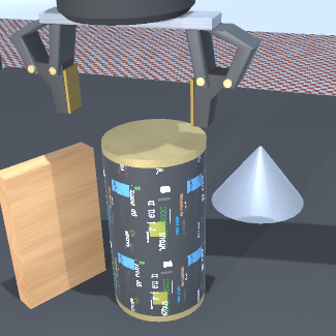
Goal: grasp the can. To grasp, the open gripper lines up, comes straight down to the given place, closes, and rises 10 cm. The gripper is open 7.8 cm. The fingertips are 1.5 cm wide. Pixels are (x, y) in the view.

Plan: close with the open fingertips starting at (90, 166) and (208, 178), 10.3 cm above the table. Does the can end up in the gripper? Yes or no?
Yes
